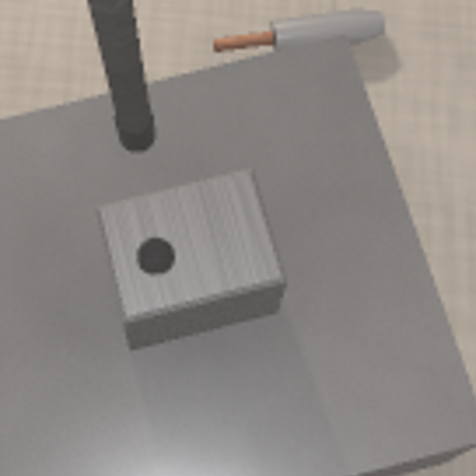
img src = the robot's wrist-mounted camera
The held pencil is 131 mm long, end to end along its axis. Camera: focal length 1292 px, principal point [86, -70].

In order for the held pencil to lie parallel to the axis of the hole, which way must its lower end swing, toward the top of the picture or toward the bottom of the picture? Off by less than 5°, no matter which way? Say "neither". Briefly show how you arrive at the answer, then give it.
Lower end at [137, 135]
50 mm back along its center line: [119, 48]
If it were straight, that would be at [125, 35]
The difference has a component of 13.6 px toward the bottom of the picture
At about 5.99 px/mm, that's 13.6 / 5.99 = 2.3 mm
Its upper end leans asin(2.3 / 50) = 3° that way, so its lower end points toward the top of the picture
Final answer: neither

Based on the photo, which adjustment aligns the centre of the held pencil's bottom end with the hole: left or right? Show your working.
Lower end at [137, 135], hole at [155, 256]
Gap along the axis ≈ 33.8 mm
Pushed straight in, it lands at [143, 185]
Its miss has a component of 11.0 px left
Scale that way ≈ 4.76 px/mm
Offset = 11.0 / 4.76 = 2.3 mm
Final answer: right

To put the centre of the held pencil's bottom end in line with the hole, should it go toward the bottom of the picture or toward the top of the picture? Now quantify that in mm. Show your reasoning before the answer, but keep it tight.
Lower end at [137, 135], hole at [155, 256]
Gap along the axis ≈ 33.8 mm
Pushed straight in, it lands at [143, 185]
Its miss has a component of 71.0 px toward the top of the picture
Scale that way ≈ 4.72 px/mm
Offset = 71.0 / 4.72 = 15.0 mm
Final answer: down, 15.0 mm

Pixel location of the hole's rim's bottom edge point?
[156, 275]

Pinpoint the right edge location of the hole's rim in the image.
[174, 256]

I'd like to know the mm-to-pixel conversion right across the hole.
4.8

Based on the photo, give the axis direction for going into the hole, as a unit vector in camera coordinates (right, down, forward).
[0.07, 0.45, 0.89]

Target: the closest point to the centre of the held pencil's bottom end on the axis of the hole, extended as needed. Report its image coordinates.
[151, 214]
